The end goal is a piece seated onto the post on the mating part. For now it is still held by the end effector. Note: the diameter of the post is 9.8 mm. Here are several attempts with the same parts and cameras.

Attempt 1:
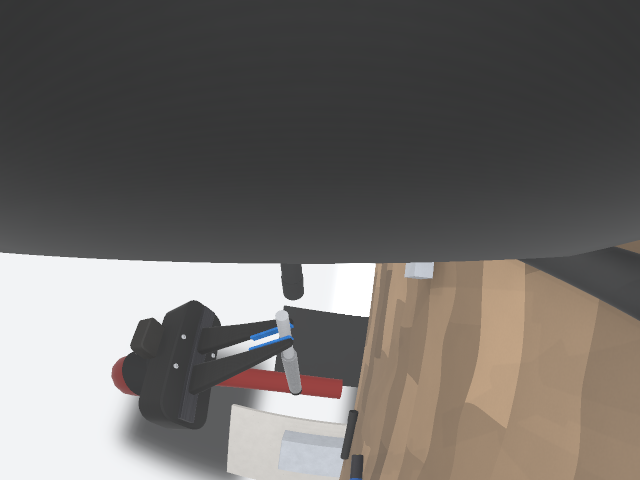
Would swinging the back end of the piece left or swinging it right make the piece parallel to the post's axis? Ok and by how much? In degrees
0 deg
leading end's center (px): [293, 292]
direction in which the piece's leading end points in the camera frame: [-0.01, 0.77, 0.64]

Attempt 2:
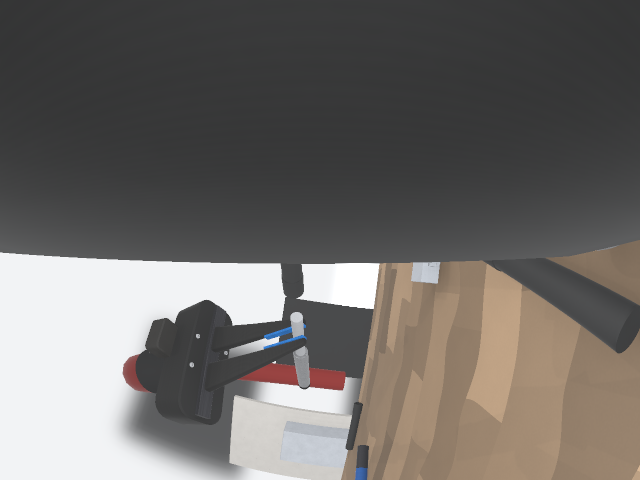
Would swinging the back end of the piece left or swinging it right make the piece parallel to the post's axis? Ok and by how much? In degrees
0 deg
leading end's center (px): [293, 290]
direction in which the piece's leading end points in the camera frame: [-0.01, 0.75, 0.66]

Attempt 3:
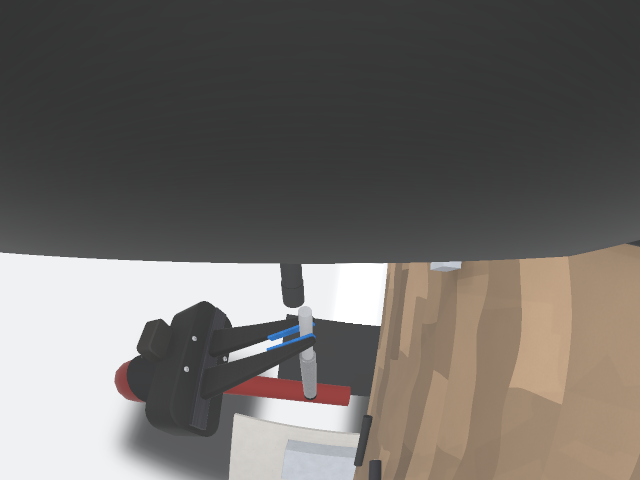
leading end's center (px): [293, 301]
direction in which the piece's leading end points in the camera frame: [0.00, 0.87, 0.50]

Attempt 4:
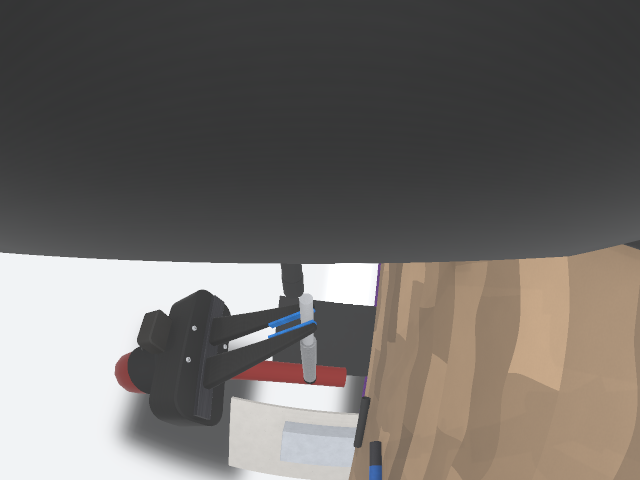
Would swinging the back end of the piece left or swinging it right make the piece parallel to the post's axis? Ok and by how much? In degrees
0 deg
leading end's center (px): [293, 290]
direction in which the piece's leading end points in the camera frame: [-0.01, 0.75, 0.66]
